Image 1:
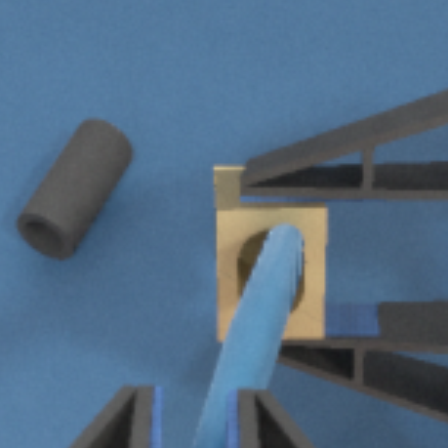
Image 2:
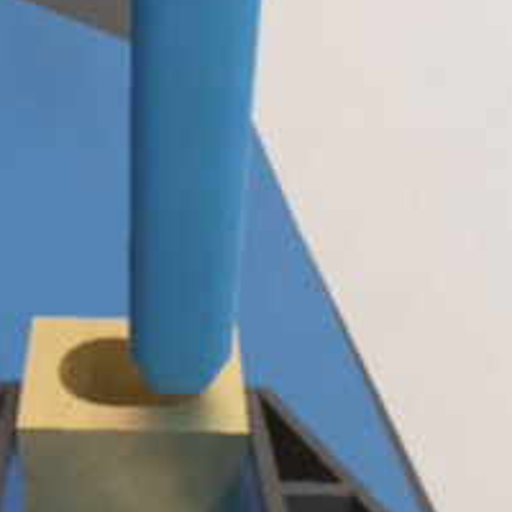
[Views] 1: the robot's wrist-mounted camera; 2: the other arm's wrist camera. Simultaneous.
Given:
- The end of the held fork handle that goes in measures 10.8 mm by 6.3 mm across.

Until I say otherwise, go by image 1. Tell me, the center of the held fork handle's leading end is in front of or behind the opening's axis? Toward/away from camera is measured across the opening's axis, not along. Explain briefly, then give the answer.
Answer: Image 1: leading end at (286, 249), opening at (271, 276)
Image 2: leading end at (178, 384), opening at (133, 370)
Let g be the gap along the axis, d the offset away from image 1's camera, and s the offset to the right in image 1
s ≈ 3.7 mm
In image 1 it looks -3.9 mm out along the axis: 0.29 g + 0.96 d - 0.03 s = -3.9
In image 2 it looks -1.3 mm out along the axis: 0.78 g - 0.15 d - 0.61 s = -1.3
Solving: g = 0.4 mm, d = -4.1 mm
Answer: in front
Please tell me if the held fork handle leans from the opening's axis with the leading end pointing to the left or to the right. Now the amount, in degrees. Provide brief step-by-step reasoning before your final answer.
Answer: Leading end at (286, 249)
50 mm back along its center line: (248, 355)
If it were straight, that would be at (313, 350)
The difference has a component of 64.1 px to the left
At about 7.66 px/mm, that's 64.1 / 7.66 = 8.4 mm
Its tail end leans asin(8.4 / 50) = 10° that way, so its leading end points to the right
Answer: right, 10 degrees
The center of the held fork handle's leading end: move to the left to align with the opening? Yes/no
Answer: yes
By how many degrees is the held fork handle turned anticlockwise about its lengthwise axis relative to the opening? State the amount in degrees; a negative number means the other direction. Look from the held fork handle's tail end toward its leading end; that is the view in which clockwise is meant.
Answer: -3
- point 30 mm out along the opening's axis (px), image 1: (282, 333)
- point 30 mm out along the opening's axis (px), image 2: (141, 94)
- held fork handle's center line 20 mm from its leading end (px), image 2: (186, 197)
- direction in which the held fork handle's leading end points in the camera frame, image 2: [0.00, 0.82, 0.57]
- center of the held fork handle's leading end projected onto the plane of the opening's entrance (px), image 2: (178, 387)
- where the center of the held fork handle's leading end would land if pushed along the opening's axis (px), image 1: (286, 248)
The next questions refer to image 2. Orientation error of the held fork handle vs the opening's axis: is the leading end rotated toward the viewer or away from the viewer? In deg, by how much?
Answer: toward, 10 degrees
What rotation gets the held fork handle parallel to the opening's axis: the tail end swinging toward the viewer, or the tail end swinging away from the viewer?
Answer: toward
